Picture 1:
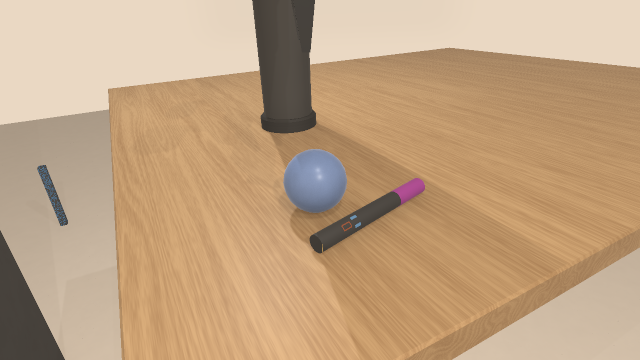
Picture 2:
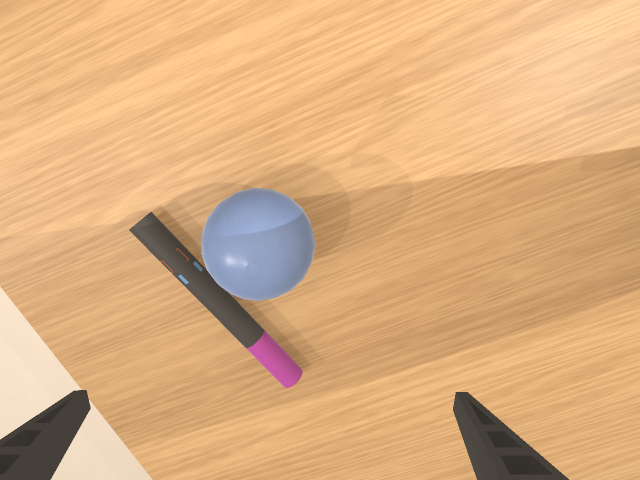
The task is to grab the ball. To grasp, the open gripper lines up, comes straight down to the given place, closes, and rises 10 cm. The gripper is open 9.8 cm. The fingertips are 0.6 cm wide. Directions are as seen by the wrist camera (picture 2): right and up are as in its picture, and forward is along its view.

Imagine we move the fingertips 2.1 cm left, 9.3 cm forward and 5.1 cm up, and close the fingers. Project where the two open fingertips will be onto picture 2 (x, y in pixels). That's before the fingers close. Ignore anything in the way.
[149, 223] and [350, 225]

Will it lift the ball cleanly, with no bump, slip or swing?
No.

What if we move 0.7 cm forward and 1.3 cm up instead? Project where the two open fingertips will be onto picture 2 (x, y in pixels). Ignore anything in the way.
[101, 343] and [446, 345]

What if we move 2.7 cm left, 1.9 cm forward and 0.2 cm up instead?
[34, 369] and [348, 371]

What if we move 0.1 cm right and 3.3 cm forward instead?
[144, 362] and [426, 364]

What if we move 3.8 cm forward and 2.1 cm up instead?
[147, 301] and [420, 303]

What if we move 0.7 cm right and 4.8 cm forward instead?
[176, 352] and [433, 353]
